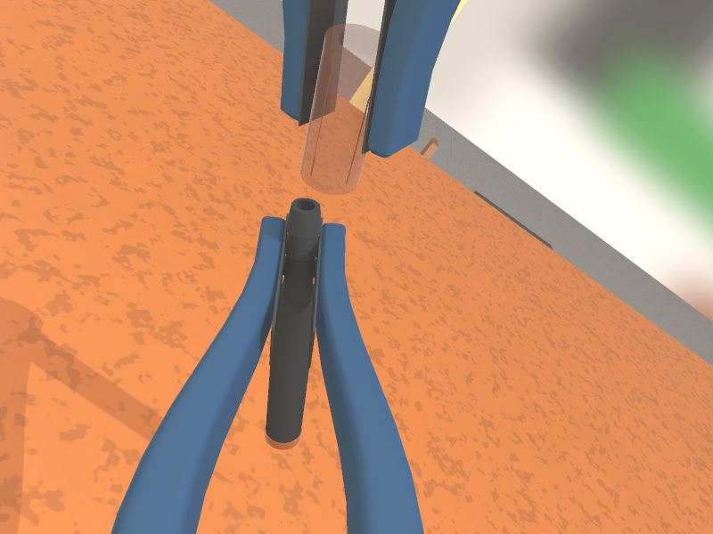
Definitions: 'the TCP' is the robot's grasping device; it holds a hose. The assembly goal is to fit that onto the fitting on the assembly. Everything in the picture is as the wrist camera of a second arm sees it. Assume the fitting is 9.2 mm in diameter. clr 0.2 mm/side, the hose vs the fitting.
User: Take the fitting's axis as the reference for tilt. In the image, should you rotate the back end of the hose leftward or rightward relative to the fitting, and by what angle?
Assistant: Leftward, 5°
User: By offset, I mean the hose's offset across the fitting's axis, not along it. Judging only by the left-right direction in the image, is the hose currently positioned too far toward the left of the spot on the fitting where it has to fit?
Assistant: No
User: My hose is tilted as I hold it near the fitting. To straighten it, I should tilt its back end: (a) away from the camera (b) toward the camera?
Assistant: a
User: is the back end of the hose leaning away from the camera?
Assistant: no
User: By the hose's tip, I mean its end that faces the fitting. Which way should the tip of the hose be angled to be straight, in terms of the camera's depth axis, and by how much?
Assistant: Toward the camera, 11°
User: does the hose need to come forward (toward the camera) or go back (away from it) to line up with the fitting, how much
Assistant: forward, 7 mm
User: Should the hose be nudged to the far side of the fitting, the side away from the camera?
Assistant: No
